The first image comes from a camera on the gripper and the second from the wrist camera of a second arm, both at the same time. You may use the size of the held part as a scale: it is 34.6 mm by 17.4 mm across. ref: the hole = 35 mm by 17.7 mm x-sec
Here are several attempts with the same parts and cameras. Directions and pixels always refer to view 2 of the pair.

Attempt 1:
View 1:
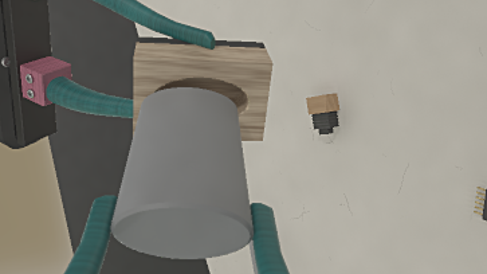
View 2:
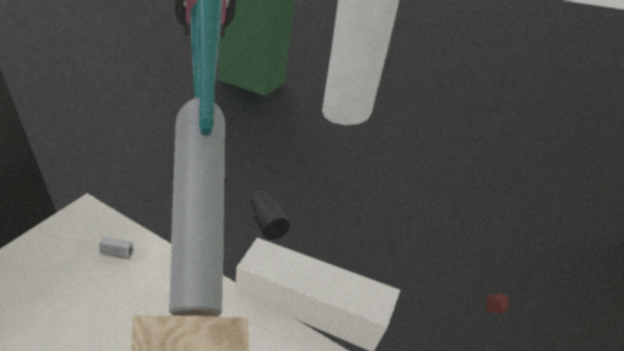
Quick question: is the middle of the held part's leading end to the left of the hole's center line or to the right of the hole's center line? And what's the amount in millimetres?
right, 1.4 mm
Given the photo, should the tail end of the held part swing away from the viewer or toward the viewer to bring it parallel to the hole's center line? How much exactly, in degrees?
away, 3°
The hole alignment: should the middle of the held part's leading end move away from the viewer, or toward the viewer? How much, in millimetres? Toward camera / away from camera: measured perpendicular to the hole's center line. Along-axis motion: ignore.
away, 4.3 mm
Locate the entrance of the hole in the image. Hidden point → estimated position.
(190, 327)

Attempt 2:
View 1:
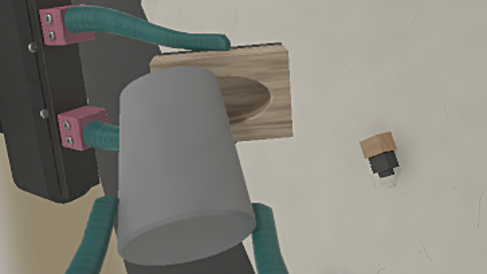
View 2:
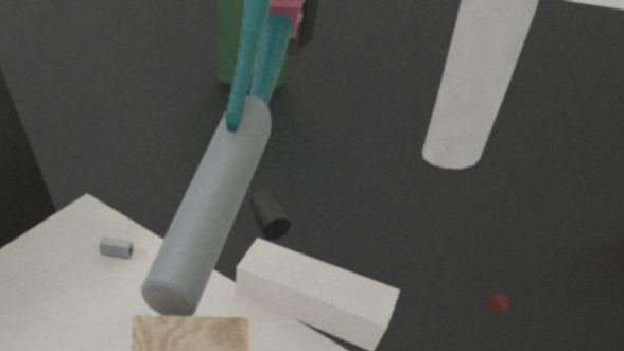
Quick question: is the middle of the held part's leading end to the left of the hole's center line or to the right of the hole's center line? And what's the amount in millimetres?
left, 7.8 mm
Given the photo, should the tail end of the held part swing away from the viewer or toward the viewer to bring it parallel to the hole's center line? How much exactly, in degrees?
toward, 6°
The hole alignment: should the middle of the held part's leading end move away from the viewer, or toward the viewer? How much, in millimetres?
away, 18.1 mm
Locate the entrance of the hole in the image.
(190, 327)

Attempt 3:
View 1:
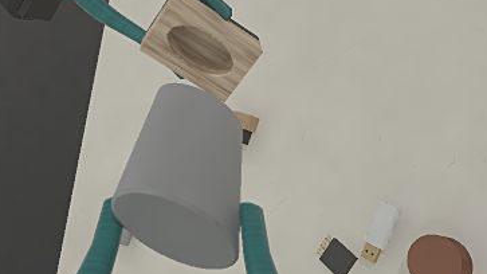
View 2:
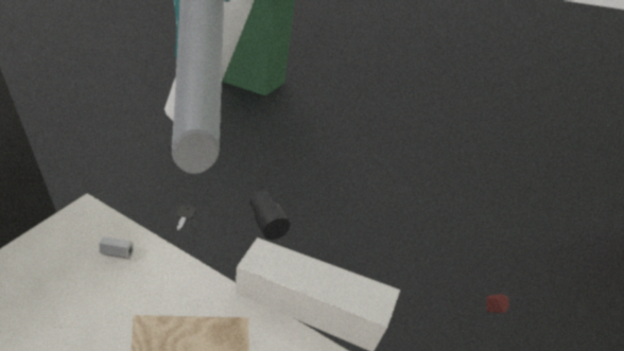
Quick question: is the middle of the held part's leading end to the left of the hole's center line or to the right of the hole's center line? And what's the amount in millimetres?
0.0 mm
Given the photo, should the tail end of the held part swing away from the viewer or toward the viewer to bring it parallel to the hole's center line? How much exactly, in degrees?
away, 5°
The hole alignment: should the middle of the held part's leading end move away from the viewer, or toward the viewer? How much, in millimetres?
toward, 0.1 mm
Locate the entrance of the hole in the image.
(190, 327)

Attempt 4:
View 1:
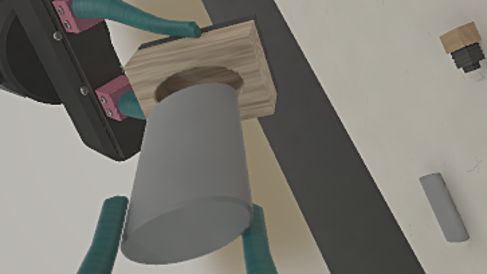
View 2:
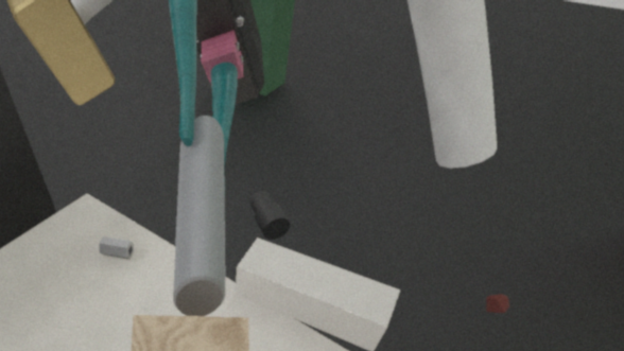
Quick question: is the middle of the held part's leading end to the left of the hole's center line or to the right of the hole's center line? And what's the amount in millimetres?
right, 2.4 mm
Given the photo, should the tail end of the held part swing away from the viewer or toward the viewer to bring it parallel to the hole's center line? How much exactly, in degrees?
toward, 12°
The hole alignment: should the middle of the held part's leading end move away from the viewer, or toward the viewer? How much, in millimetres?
away, 1.3 mm
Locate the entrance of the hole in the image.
(190, 327)

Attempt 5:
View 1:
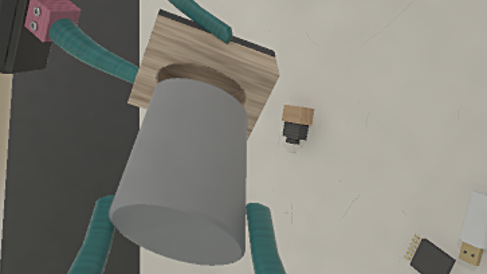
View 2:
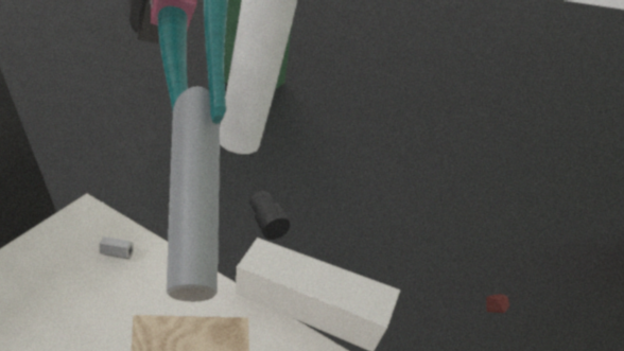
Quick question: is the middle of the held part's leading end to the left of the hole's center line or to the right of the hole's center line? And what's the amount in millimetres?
0.0 mm
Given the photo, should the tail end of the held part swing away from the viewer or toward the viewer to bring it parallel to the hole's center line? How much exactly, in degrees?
away, 3°
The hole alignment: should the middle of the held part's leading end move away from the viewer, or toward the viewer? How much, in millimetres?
0.0 mm
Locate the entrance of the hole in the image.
(190, 327)
